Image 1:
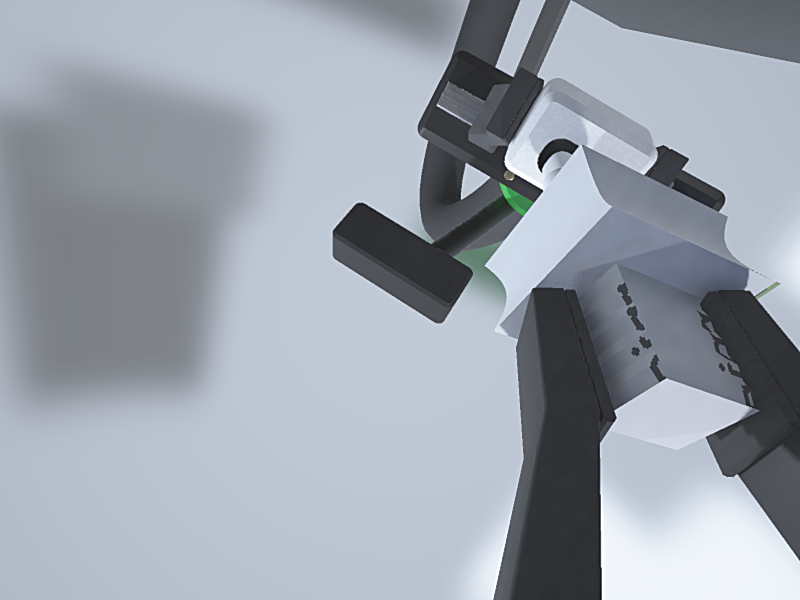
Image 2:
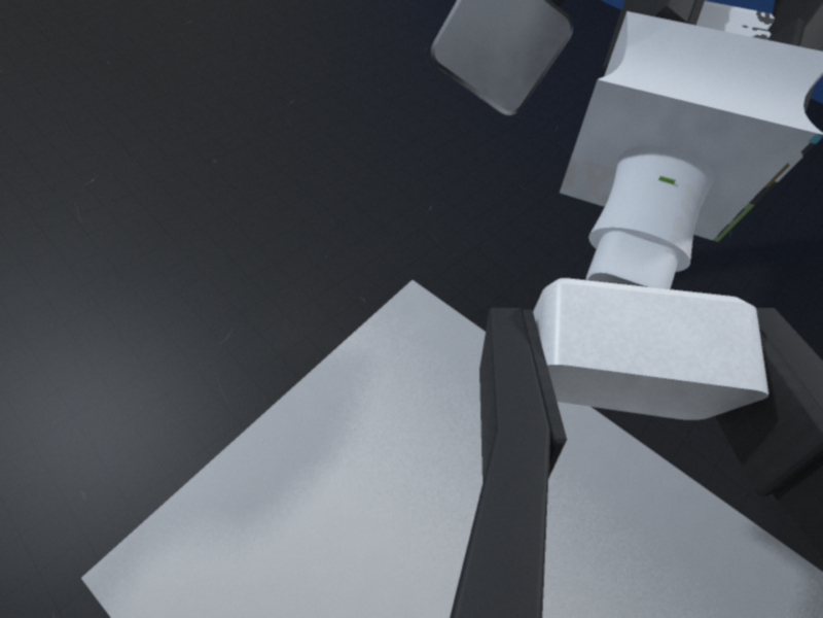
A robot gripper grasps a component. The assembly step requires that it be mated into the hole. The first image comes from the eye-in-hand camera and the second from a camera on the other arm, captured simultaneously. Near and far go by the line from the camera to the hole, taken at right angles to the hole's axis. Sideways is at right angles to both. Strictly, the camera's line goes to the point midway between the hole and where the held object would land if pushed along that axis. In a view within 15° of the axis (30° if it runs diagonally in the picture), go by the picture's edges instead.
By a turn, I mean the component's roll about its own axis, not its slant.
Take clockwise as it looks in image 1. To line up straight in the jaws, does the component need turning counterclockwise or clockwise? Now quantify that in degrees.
counterclockwise, 25 degrees

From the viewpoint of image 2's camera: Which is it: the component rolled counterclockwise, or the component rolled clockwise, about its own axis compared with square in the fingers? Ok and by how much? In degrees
counterclockwise, 25 degrees

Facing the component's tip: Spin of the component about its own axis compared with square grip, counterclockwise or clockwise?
counterclockwise

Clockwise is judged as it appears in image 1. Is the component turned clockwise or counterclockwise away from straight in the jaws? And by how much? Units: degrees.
clockwise, 25 degrees
